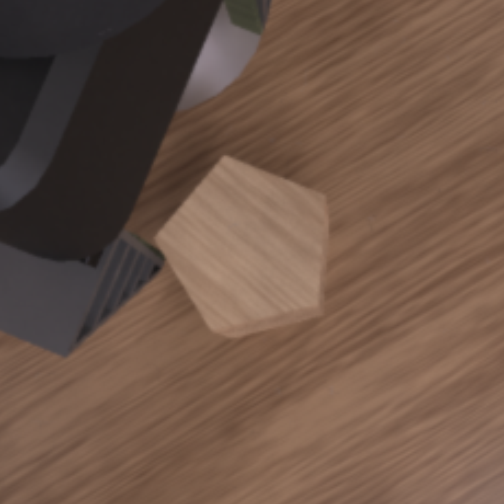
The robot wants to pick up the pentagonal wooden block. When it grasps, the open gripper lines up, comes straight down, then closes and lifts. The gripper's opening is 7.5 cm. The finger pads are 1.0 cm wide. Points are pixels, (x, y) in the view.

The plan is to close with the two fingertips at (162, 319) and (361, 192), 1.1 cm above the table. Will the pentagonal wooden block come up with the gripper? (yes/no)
yes
